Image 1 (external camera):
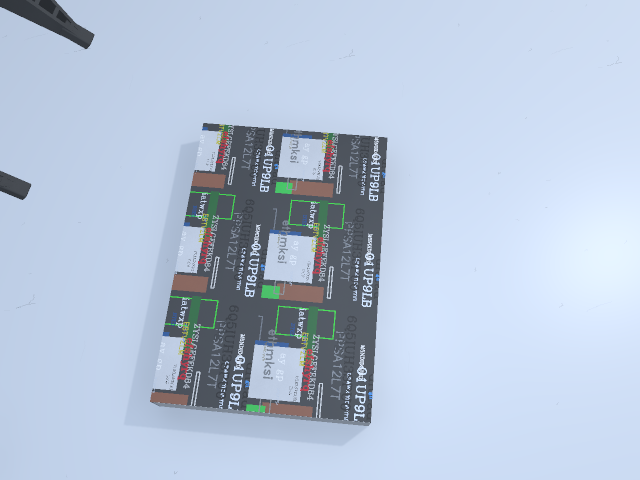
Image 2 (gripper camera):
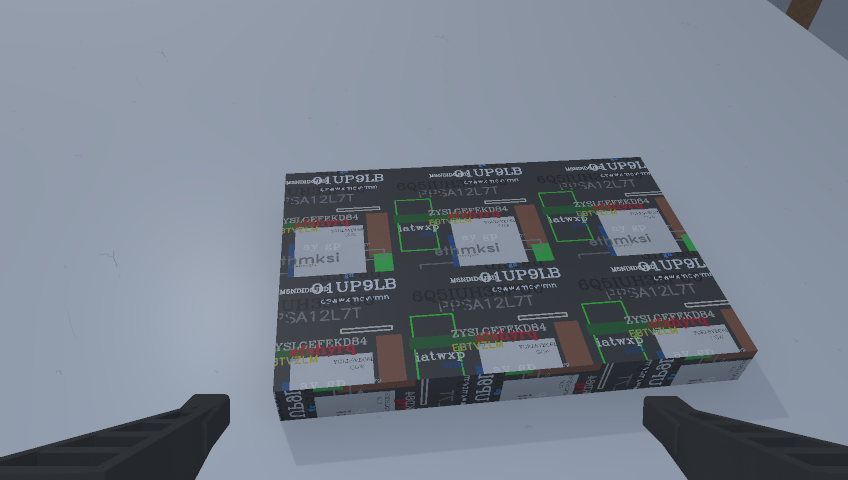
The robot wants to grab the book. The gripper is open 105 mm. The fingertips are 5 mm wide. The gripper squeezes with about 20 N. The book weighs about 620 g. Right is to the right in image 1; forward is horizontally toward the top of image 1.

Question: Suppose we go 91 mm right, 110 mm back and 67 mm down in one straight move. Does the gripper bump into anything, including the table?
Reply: No.
